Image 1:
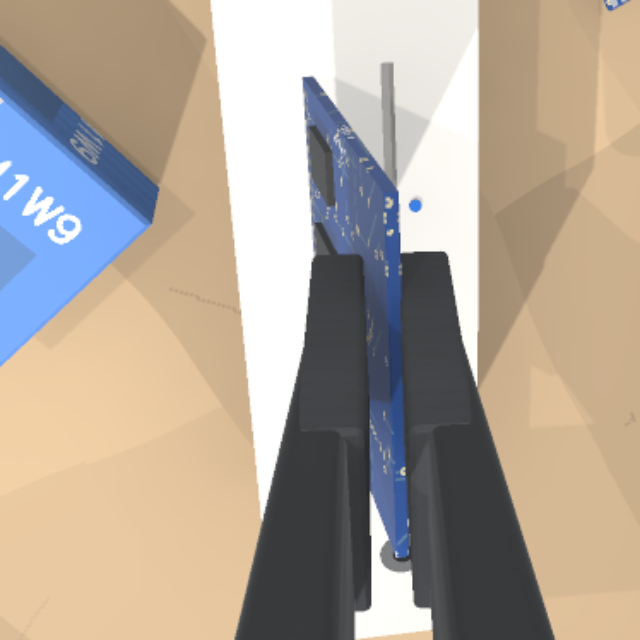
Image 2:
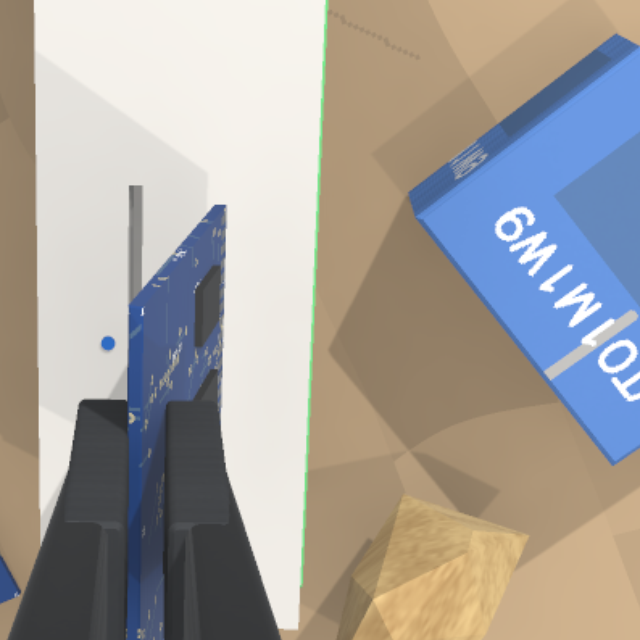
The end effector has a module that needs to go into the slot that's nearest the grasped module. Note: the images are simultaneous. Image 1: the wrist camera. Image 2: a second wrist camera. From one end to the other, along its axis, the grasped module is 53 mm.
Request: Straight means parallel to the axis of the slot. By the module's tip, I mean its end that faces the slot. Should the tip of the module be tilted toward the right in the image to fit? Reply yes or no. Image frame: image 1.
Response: yes
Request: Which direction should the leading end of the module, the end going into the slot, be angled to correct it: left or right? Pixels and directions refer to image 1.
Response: right
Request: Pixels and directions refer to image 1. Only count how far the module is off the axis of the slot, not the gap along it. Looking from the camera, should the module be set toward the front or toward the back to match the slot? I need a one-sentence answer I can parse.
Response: It should be set toward the back.
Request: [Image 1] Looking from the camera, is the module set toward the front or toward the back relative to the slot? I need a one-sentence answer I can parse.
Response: It is set toward the front.
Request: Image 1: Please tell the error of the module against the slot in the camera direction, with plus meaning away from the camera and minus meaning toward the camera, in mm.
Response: -3 mm
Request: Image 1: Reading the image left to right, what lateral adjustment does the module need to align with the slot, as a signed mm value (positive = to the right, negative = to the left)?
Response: +12 mm
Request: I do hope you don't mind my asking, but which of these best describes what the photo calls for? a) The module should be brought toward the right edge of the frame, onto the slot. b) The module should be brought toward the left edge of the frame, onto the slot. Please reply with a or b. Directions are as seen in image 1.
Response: a
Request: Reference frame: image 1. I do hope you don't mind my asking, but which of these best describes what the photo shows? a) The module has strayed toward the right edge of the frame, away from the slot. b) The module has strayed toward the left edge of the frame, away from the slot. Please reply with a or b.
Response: b
